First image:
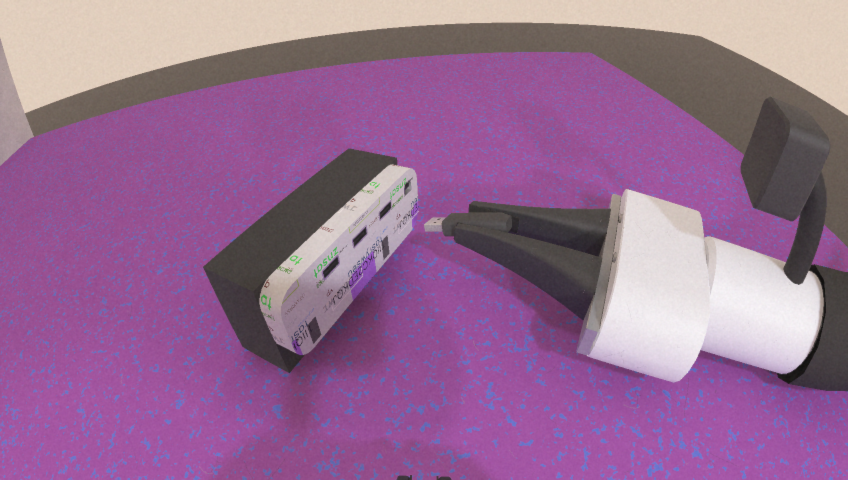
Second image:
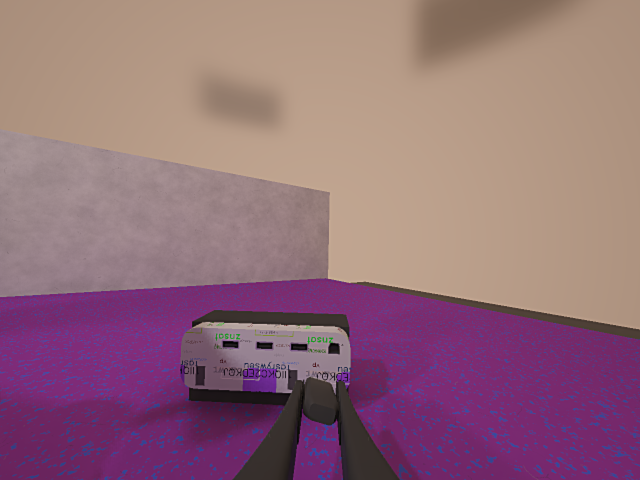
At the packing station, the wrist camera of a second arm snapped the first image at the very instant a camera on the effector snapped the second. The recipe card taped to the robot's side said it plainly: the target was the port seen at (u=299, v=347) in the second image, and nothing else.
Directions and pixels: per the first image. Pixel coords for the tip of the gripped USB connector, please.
(428, 224)
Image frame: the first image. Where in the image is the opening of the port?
(385, 210)
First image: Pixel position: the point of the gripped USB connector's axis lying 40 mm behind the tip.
(494, 224)
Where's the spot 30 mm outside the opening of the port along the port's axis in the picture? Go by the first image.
(433, 223)
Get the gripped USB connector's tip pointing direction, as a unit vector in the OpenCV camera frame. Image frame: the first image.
[-0.89, -0.01, 0.45]
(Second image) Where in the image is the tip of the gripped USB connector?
(317, 382)
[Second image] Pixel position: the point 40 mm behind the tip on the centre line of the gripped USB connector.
(320, 406)
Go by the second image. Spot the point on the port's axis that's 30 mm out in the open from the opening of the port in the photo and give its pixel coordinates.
(292, 367)
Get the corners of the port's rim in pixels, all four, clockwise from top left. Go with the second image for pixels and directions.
(291, 343), (307, 344), (307, 350), (290, 349)
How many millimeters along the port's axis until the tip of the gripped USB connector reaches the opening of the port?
19.1 mm
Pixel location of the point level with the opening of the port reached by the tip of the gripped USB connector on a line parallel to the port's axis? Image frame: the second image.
(318, 367)
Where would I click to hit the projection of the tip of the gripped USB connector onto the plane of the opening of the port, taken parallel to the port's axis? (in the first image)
(400, 216)
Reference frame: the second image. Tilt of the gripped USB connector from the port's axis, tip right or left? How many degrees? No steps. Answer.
left, 3°
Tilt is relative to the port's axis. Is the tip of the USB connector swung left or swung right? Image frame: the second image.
It's swung left.
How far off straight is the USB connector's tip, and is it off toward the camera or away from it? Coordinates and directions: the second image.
15°, away from the camera
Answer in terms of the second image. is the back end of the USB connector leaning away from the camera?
no
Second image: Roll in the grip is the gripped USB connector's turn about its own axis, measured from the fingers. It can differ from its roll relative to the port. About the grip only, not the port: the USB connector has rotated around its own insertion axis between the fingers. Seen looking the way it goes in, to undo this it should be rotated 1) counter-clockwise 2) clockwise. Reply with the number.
1
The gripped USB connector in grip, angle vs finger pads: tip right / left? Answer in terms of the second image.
left
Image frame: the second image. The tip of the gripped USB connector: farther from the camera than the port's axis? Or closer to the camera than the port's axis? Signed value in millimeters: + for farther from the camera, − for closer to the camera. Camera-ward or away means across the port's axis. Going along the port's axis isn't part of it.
11.5
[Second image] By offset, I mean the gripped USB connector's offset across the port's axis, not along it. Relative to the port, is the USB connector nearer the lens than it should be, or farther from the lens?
Farther
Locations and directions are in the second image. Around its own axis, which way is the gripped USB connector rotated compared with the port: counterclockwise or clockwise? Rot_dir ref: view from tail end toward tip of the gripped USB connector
clockwise
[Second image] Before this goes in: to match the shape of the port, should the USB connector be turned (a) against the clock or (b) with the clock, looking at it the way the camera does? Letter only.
a
